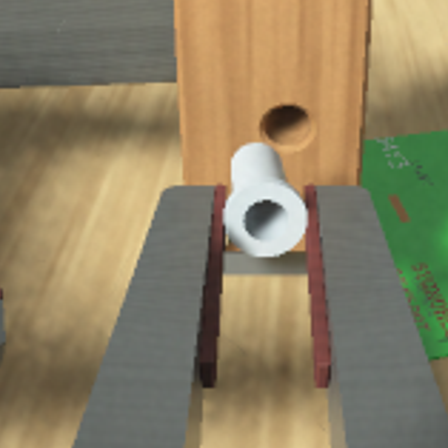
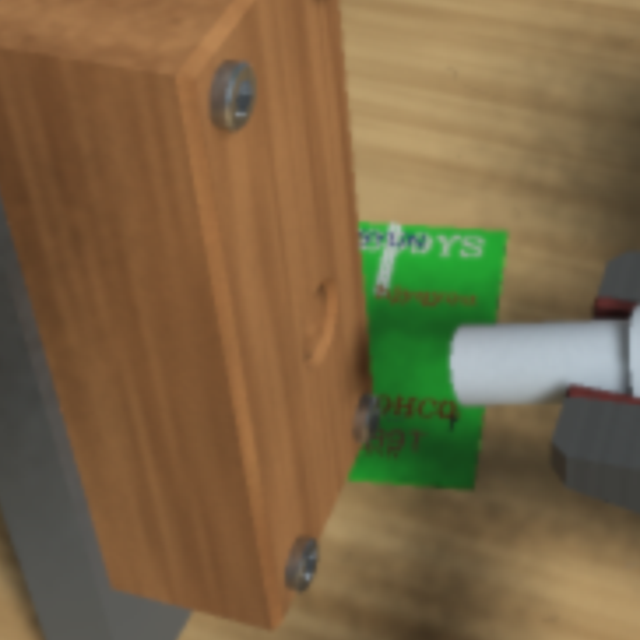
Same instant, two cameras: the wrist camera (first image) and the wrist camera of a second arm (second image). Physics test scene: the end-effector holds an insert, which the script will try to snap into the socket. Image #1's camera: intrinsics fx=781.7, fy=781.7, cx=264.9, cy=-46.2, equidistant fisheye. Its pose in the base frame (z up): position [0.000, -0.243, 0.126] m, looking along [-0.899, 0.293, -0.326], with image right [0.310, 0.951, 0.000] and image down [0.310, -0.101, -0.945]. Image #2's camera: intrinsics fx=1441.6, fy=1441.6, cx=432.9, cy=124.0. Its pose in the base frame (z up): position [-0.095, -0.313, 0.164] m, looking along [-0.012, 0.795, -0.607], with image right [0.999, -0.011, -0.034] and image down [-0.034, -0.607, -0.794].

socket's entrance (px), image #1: (287, 128)
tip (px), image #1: (256, 167)
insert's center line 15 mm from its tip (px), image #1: (263, 205)
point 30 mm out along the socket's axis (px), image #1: (293, 238)
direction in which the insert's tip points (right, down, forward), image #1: [-0.07, -0.09, 0.99]
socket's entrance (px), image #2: (320, 323)
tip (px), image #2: (464, 365)
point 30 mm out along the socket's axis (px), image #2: (596, 380)
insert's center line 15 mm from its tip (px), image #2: (611, 361)
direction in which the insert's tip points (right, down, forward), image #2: [-0.94, 0.08, 0.34]
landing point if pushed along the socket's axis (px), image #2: (299, 331)
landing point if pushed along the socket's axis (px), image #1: (257, 109)
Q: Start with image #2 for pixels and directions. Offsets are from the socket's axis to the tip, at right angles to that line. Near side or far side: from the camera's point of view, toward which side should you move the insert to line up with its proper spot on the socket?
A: Far side
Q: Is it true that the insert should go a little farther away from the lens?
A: Yes
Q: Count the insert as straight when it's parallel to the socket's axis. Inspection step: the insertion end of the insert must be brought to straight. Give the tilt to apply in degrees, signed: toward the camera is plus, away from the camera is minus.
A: 8°
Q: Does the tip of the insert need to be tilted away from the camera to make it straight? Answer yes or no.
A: no
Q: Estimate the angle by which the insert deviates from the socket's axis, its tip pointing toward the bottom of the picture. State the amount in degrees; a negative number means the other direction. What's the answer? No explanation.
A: 12
